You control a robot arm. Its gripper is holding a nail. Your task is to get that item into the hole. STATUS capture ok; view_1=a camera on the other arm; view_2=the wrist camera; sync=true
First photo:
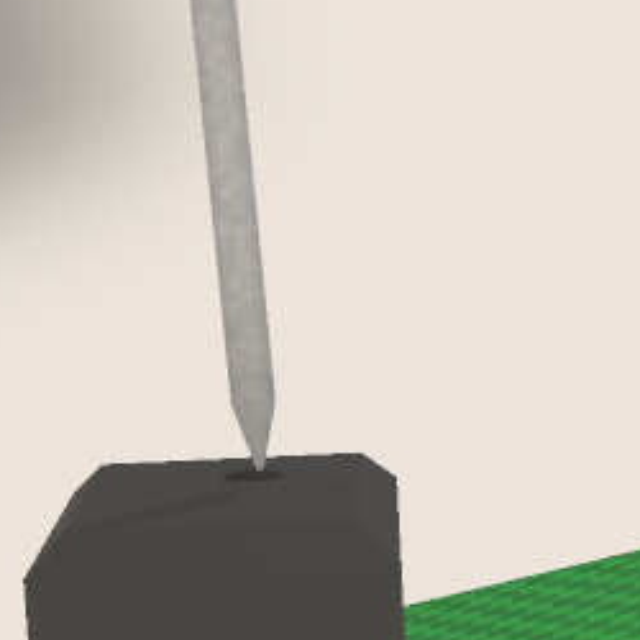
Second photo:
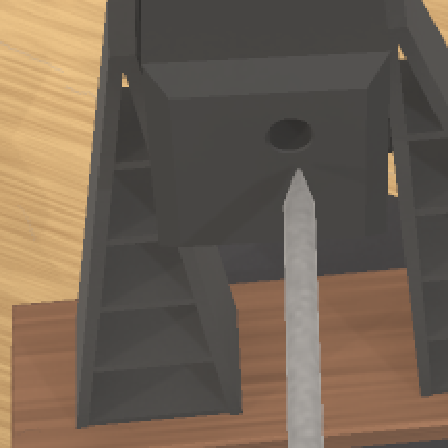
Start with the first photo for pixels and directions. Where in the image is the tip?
(260, 469)
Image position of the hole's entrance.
(253, 474)
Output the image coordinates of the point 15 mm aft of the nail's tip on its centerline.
(235, 228)
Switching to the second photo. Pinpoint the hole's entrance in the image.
(289, 136)
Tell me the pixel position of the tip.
(298, 170)
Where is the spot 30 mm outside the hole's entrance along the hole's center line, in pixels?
(311, 416)
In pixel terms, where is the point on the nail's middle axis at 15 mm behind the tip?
(301, 302)
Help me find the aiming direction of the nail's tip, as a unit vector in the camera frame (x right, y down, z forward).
[-0.02, -0.71, 0.70]
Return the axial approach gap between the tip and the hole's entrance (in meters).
0.0010
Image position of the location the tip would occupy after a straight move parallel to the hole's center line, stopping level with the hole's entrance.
(297, 162)
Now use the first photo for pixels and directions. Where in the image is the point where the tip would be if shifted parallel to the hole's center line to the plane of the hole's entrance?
(261, 484)
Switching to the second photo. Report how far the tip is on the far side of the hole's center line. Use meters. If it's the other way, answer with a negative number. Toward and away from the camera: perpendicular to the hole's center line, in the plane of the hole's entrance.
0.0034
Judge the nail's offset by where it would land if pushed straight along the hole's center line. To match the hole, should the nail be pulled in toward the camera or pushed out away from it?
Pulled in
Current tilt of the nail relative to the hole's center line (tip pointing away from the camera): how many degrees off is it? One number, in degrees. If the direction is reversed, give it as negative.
0
